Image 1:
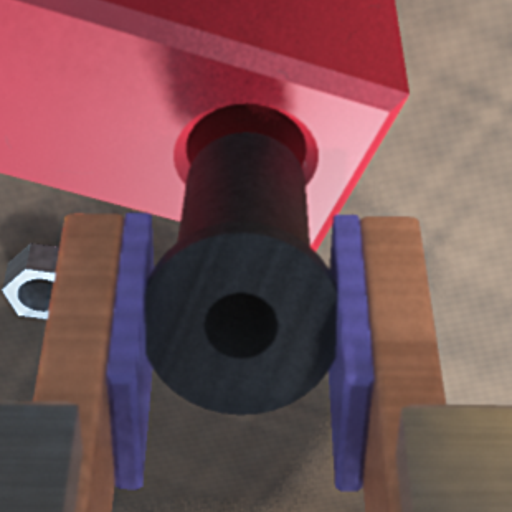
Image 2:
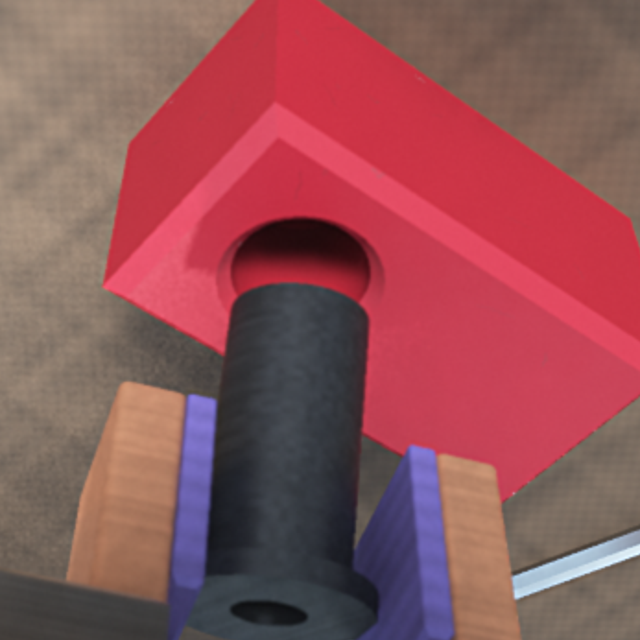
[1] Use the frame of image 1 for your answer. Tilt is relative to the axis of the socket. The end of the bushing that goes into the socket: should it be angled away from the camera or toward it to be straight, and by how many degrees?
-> Toward the camera, 19.6°
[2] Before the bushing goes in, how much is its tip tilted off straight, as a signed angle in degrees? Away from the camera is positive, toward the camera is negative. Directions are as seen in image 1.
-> +19.6°
